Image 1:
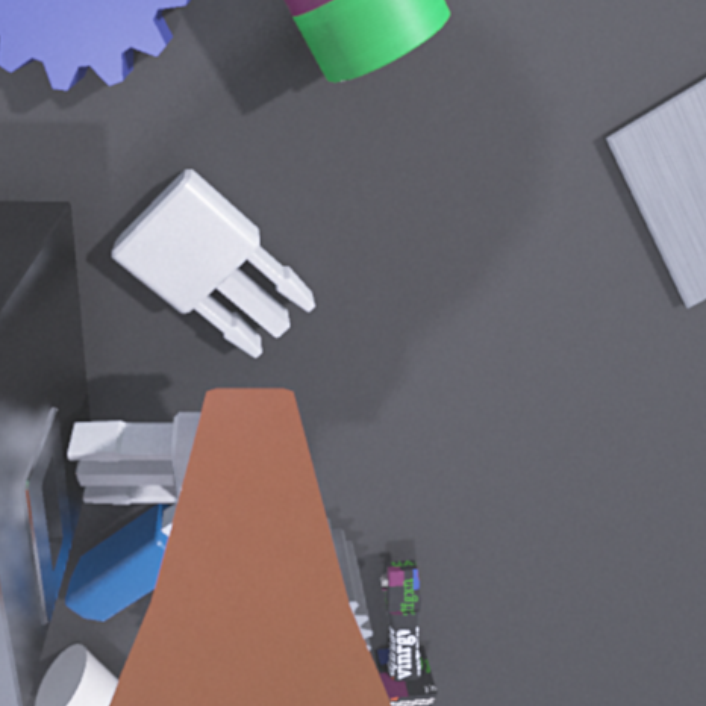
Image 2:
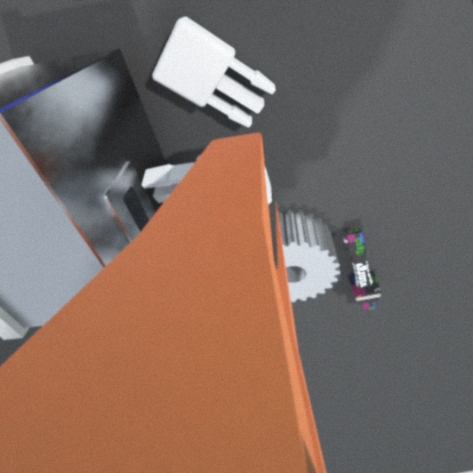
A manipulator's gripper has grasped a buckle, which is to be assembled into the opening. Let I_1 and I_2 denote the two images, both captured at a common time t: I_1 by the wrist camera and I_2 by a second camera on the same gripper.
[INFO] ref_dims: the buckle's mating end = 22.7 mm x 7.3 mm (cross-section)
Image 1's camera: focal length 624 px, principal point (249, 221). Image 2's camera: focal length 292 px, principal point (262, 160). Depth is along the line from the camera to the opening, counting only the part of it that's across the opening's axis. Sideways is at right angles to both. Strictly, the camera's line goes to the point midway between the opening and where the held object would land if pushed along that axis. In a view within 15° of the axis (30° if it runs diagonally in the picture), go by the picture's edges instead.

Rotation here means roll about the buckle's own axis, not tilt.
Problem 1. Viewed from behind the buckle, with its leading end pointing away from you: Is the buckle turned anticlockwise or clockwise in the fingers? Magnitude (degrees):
anticlockwise, 16°

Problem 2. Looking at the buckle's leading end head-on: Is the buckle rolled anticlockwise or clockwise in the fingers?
clockwise
